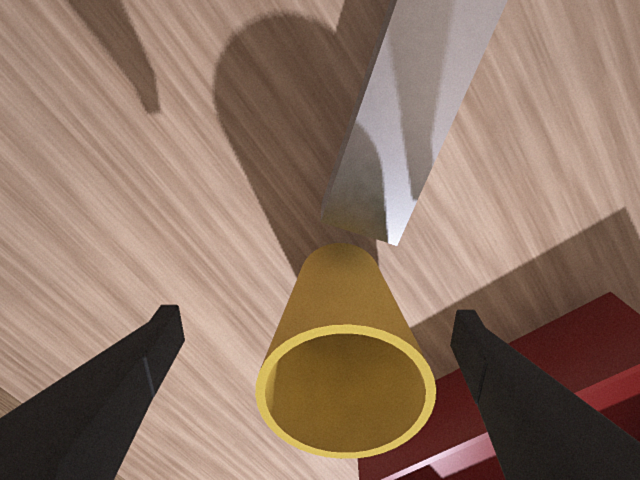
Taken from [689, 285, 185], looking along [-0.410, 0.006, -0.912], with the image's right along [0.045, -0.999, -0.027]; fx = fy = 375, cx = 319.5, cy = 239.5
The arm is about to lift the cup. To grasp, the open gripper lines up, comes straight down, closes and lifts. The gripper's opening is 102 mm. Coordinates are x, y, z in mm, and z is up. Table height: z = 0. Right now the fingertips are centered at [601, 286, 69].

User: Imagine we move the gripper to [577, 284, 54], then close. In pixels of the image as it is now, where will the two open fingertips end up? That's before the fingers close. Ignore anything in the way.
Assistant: [204, 348] and [434, 352]

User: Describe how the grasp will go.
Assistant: It's held firmly, and lifts cleanly.
